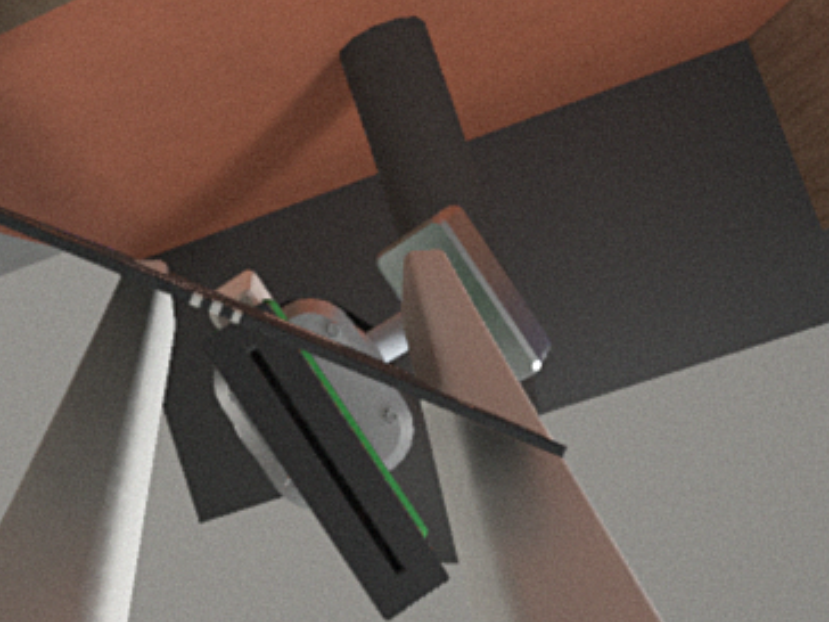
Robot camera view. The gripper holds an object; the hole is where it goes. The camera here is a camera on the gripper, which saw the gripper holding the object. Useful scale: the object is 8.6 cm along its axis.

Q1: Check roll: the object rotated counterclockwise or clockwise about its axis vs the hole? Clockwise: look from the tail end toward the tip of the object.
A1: counterclockwise
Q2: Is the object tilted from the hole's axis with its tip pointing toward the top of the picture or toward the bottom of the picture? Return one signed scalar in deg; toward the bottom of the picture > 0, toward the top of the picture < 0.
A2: 0
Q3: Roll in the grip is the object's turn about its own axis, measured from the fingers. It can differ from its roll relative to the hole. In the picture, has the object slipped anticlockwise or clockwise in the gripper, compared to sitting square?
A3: clockwise
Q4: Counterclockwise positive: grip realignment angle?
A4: +25°
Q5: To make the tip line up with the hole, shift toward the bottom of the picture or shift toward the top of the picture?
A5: down
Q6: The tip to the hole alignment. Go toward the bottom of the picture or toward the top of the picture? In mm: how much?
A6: 31 mm down
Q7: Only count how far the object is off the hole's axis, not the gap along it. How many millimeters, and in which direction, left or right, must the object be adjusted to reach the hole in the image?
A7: 13 mm, right
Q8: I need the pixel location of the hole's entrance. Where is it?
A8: (325, 460)
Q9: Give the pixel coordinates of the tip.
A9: (256, 310)
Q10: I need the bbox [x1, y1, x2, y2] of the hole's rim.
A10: [249, 349, 401, 572]
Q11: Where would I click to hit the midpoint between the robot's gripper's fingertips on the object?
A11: (286, 289)
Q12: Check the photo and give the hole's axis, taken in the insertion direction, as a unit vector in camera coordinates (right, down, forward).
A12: [0.00, 0.01, 1.00]
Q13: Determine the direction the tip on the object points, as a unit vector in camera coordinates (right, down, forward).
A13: [0.00, 0.01, 1.00]
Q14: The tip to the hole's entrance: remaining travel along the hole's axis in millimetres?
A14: Hard to tell from nearly end-on: about 23 to 42 mm. A side view would settle it.
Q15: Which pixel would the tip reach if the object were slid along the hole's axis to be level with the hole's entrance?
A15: (260, 311)
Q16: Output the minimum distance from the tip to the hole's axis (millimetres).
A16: 34
